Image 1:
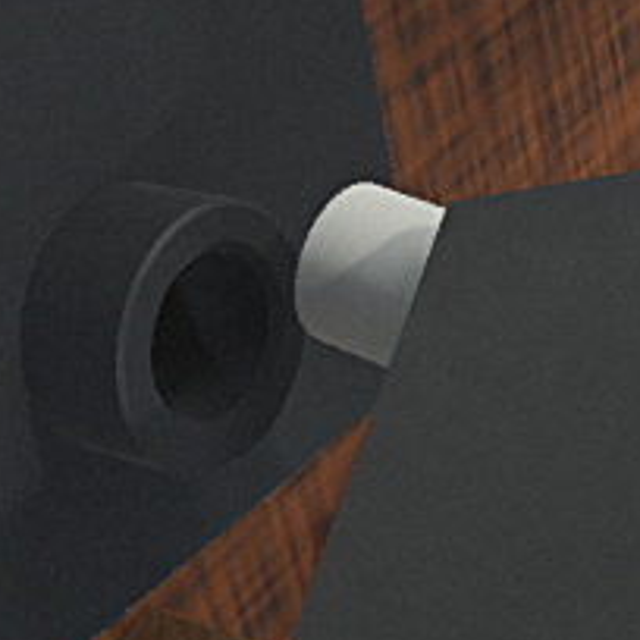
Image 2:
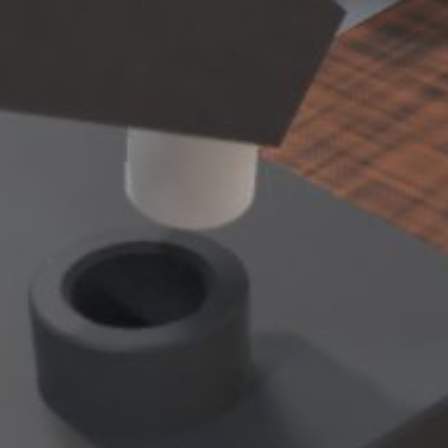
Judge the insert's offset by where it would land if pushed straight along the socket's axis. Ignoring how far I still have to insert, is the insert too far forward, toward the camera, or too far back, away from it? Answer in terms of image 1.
It's too far back.
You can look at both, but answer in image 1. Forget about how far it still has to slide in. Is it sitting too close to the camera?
No
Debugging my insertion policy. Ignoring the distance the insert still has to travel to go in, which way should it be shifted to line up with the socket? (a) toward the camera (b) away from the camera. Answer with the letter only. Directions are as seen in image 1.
a
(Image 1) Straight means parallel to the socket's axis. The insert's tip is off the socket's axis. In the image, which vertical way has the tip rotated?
Up
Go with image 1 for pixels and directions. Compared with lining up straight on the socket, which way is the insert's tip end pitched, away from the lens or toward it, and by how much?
Toward the lens, 5°
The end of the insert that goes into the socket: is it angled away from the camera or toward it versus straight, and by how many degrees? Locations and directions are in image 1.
Toward the camera, 5°
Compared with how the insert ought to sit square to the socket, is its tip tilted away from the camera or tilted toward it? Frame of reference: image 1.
Toward it
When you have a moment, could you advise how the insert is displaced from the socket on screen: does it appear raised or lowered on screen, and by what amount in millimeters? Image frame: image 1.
Raised, 7.2 mm
